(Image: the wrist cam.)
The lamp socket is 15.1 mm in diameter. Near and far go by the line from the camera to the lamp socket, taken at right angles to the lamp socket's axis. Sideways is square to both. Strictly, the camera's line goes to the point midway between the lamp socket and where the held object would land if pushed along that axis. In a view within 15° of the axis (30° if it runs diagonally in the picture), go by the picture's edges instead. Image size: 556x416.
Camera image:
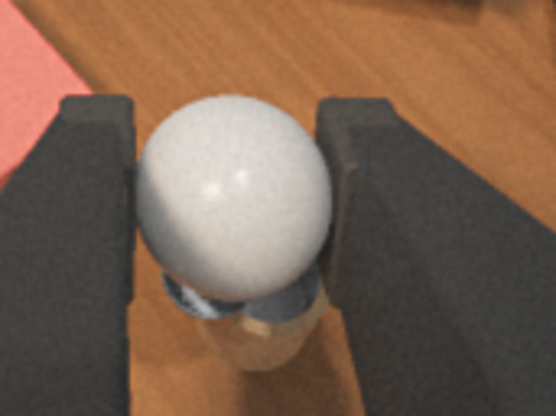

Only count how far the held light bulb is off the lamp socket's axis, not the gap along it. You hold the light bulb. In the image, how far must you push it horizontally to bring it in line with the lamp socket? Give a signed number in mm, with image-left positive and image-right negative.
-8.1 mm

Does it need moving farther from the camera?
Yes.
